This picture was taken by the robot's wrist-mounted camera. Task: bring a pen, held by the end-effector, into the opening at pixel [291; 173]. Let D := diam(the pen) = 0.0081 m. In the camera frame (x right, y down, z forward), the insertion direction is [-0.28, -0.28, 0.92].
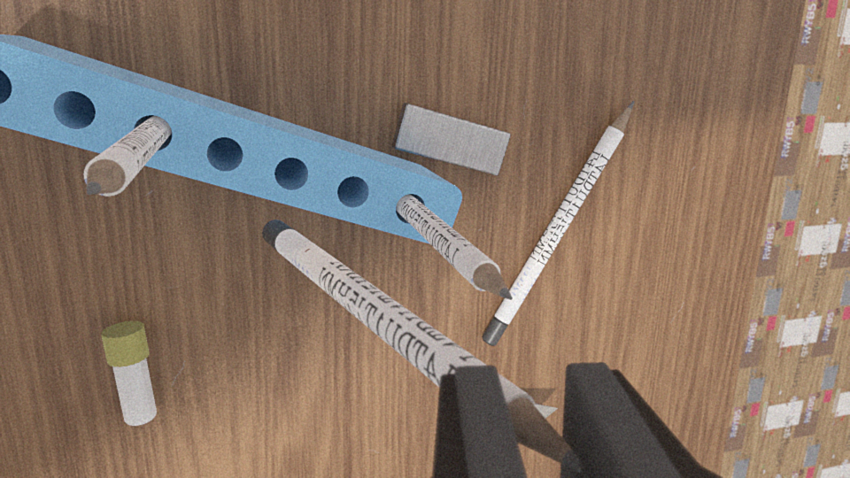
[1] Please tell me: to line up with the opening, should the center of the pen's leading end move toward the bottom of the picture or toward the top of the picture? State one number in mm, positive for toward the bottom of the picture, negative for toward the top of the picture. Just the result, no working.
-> -14.7
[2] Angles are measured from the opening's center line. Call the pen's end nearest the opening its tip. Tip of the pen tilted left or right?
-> Left
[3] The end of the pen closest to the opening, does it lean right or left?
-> It leans left.
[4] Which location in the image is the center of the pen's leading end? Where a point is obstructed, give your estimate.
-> (274, 231)
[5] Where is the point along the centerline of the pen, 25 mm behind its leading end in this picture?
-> (303, 253)
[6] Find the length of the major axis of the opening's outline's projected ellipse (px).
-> 34
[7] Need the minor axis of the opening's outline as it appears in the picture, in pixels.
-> 32
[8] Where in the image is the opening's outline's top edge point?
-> (290, 157)
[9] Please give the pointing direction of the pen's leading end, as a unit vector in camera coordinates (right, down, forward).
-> [-0.53, -0.26, 0.81]
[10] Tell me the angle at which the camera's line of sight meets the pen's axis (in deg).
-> 24
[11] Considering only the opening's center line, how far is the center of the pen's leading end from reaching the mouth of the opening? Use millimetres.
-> Unclear when looking along the axis: probably 2 to 24 mm. A side view would help.
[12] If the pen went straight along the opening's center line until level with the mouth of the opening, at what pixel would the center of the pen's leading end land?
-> (271, 217)
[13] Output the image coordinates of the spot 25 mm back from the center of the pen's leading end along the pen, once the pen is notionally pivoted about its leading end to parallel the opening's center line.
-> (278, 255)
